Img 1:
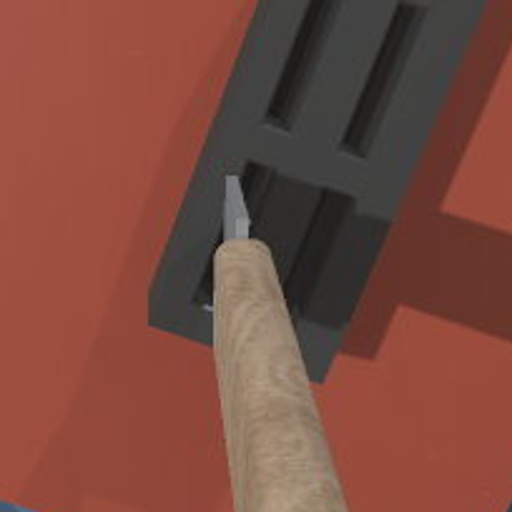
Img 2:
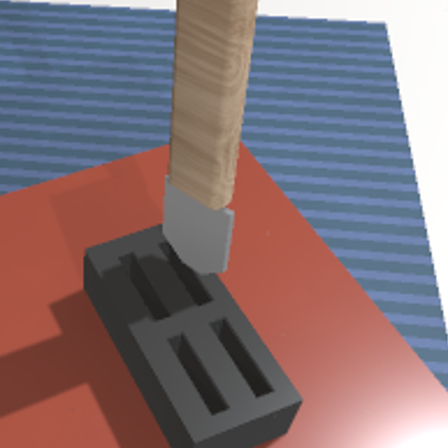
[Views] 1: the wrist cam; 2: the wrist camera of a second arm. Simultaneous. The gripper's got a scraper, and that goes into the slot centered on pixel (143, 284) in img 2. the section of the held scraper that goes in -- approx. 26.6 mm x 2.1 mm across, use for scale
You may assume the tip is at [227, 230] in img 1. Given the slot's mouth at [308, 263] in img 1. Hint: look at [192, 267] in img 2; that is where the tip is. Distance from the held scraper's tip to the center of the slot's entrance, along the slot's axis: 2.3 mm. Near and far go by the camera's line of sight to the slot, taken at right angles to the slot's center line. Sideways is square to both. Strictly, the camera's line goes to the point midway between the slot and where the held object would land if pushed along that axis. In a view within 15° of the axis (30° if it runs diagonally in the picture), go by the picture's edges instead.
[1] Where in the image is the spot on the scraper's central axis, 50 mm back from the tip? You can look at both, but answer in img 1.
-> [249, 339]
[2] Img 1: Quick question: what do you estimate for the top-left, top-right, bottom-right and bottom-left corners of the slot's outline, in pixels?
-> [324, 188], [350, 198], [293, 336], [267, 327]
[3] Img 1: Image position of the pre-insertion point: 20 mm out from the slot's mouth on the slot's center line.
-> [324, 294]
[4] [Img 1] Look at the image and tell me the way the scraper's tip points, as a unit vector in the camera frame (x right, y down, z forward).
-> [0.00, -0.33, 0.94]
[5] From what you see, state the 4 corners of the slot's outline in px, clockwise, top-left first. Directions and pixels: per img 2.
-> [117, 256], [131, 251], [171, 315], [156, 320]
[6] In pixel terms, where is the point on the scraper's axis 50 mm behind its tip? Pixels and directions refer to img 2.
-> [202, 149]
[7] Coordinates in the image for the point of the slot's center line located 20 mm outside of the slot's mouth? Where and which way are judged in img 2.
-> [148, 245]
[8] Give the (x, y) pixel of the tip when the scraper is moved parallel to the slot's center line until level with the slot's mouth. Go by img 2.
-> [191, 271]
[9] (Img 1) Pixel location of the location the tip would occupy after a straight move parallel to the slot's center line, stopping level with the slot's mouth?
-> [226, 227]
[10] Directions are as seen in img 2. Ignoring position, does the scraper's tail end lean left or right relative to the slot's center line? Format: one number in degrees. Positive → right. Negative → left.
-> -4
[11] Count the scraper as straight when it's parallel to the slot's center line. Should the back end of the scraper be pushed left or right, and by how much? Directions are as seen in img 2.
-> Right, 4°
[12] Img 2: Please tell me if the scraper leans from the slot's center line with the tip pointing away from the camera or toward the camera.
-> toward
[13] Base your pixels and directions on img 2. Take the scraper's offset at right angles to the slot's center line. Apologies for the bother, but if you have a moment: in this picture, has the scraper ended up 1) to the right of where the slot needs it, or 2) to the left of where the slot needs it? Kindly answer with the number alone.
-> 1
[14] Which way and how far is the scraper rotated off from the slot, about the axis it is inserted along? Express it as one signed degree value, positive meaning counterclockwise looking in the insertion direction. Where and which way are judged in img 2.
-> +20°
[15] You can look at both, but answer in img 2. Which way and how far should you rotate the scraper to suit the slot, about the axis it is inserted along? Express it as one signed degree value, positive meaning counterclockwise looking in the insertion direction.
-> -20°
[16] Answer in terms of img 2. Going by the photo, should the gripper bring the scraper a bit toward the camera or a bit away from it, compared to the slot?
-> A bit toward the camera, 8.9 mm.
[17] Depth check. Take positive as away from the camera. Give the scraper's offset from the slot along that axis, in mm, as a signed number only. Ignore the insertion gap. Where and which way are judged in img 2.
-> +8.9
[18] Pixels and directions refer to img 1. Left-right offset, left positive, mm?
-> 12.1 mm
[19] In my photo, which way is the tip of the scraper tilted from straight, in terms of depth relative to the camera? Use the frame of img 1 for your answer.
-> Toward the camera
